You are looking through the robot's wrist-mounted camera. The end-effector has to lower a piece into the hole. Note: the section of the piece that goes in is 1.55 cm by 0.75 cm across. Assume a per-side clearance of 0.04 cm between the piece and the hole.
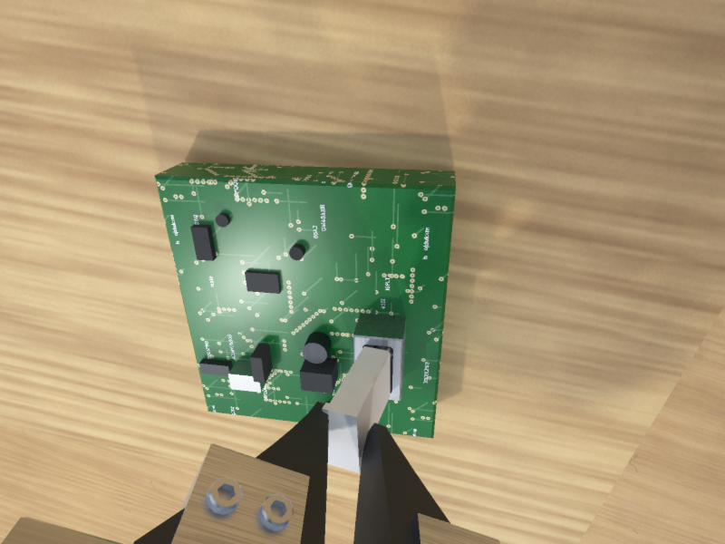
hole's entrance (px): (377, 369)
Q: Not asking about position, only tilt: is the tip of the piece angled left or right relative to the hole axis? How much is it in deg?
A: right, 11 degrees
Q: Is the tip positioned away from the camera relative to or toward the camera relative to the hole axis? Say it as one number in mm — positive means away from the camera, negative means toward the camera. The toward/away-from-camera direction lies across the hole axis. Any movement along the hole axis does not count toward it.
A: -0.2
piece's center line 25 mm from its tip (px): (341, 440)
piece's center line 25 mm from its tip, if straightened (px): (362, 445)
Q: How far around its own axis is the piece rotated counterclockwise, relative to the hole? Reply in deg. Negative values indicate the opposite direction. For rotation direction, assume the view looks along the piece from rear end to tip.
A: +1
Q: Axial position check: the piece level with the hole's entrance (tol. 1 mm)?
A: yes
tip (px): (377, 371)
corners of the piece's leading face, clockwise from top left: (363, 345), (390, 350), (390, 396), (364, 390)
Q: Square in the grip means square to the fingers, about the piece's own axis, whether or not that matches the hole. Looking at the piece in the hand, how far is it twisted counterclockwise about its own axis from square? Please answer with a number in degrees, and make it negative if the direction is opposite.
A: +29
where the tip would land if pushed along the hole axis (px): (377, 369)
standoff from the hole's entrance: 0.9 mm
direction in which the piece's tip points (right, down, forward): [0.34, -0.43, 0.84]
